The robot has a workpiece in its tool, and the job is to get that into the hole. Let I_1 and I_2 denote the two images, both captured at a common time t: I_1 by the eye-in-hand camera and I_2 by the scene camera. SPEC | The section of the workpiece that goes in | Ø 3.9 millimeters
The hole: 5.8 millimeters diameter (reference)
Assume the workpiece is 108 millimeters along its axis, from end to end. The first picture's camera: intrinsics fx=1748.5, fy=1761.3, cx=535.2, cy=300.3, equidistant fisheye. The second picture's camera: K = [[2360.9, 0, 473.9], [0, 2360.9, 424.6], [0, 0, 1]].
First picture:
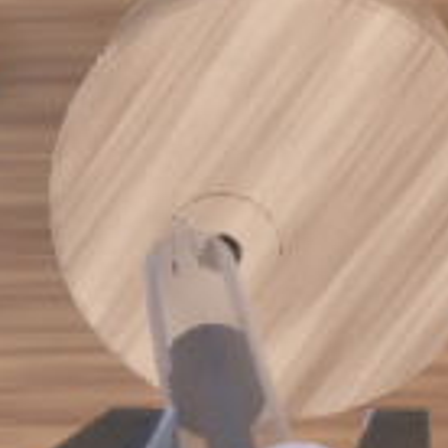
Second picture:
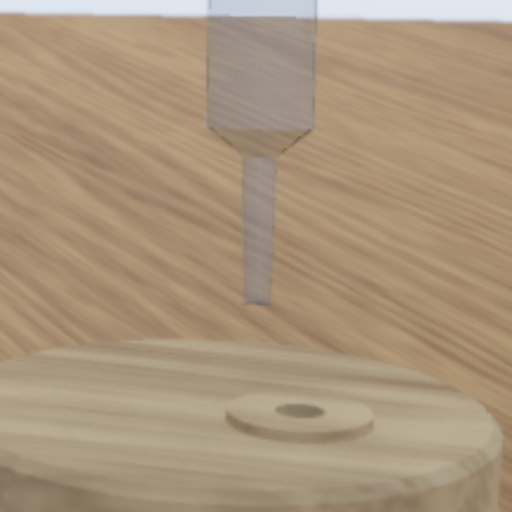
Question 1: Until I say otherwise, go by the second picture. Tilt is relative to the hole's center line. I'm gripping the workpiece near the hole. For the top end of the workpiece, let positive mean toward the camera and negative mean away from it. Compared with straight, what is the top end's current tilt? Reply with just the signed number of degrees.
-8

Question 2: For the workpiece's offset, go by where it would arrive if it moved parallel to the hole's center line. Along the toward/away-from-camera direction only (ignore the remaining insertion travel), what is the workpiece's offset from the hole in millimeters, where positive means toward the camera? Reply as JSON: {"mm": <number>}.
{"mm": 8}

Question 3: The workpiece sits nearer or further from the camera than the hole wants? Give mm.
Nearer, 8 mm.

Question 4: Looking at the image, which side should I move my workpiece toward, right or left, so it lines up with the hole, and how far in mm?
Right, 5 mm

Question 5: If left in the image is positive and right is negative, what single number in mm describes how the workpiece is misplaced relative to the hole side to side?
+5 mm

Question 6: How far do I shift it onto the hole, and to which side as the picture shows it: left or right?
5 mm to the right

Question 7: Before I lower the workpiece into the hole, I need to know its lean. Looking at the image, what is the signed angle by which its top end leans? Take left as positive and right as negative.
2°

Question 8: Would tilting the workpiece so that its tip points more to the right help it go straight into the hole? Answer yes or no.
no
